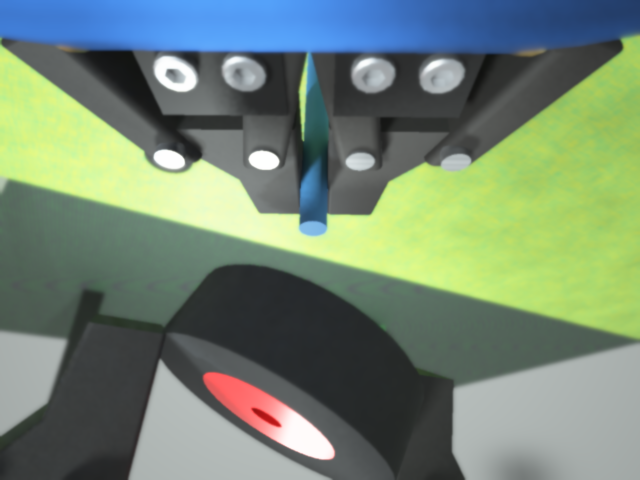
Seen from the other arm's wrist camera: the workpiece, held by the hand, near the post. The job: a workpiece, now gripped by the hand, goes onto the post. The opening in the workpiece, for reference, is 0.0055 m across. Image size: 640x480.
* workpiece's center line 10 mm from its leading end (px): (277, 397)
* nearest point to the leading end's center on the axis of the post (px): (309, 333)
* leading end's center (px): (307, 345)
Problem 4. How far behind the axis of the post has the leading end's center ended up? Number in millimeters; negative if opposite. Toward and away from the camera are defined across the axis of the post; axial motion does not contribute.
6.1
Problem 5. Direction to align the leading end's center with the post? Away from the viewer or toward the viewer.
toward
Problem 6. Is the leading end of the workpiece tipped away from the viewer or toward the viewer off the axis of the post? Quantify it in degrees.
away, 9°
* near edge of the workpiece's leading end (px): (318, 281)
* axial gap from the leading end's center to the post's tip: 19.5 mm
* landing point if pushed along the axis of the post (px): (310, 245)
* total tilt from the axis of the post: 27°
